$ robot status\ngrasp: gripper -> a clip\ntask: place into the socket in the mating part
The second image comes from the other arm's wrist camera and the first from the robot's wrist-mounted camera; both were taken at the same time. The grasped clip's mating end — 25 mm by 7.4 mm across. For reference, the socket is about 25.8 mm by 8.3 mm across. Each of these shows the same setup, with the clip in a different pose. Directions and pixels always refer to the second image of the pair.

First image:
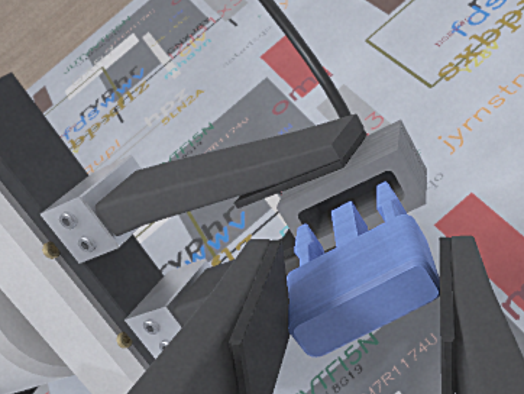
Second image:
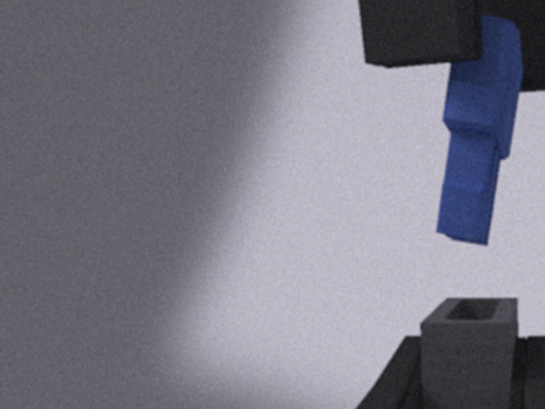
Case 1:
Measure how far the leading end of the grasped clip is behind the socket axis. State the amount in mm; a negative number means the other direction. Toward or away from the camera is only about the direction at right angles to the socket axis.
2.2
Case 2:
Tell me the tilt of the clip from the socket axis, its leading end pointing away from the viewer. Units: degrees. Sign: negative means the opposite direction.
-5.6
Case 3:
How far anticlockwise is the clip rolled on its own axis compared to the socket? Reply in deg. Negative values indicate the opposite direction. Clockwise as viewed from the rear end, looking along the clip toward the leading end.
0.0
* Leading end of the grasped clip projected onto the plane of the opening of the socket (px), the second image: [465, 307]

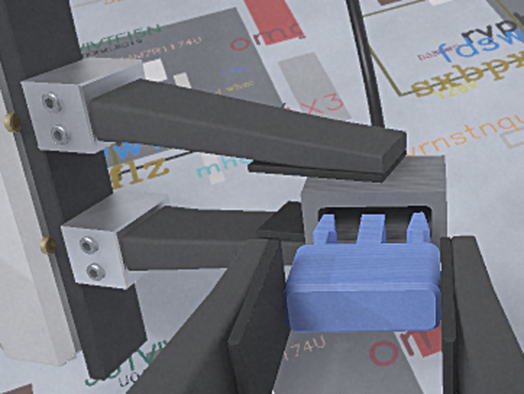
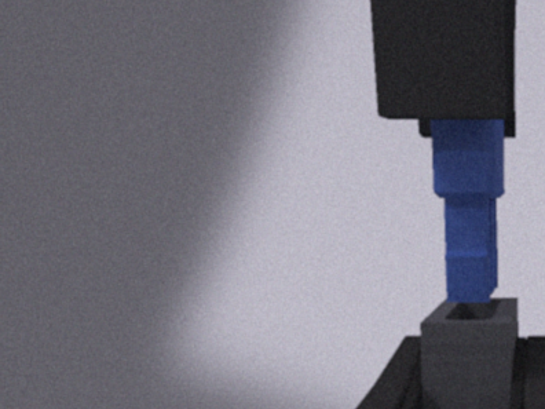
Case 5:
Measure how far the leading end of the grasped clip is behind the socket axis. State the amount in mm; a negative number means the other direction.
0.0
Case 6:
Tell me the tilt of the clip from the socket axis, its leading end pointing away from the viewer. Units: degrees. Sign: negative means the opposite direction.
0.0
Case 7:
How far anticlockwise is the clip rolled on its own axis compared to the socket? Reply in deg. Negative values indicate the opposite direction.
0.0
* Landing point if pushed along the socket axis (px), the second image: [474, 308]
